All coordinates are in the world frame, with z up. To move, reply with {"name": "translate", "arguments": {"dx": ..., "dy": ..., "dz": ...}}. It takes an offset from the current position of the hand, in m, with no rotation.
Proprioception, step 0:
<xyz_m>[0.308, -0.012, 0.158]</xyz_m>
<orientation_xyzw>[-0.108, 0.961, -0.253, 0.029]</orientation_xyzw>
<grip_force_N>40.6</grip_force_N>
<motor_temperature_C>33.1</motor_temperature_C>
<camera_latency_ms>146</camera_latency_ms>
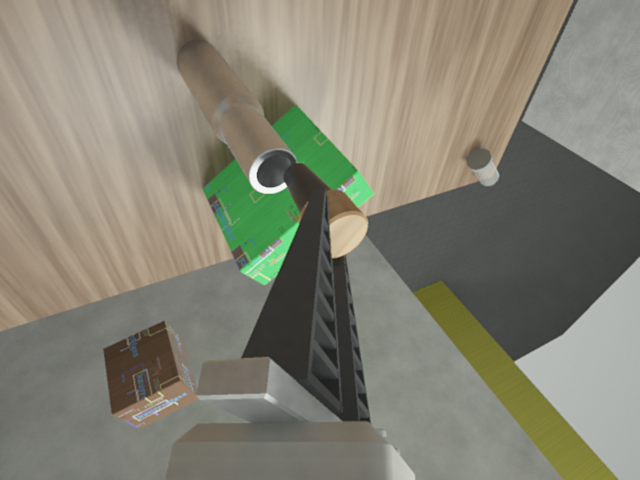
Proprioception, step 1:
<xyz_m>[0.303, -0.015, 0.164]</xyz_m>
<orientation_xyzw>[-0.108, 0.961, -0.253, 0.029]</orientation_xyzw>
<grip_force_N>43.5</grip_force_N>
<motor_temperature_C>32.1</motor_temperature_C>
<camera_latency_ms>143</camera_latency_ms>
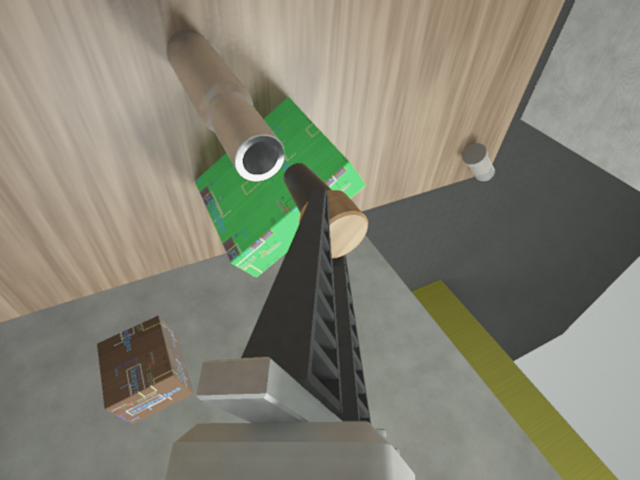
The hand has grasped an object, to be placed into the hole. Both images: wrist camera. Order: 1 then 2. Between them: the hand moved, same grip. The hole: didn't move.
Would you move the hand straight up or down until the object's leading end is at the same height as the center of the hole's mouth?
{"name": "translate", "arguments": {"dx": 0.000, "dy": 0.000, "dz": -0.011}}
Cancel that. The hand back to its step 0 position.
{"name": "translate", "arguments": {"dx": 0.005, "dy": 0.003, "dz": -0.006}}
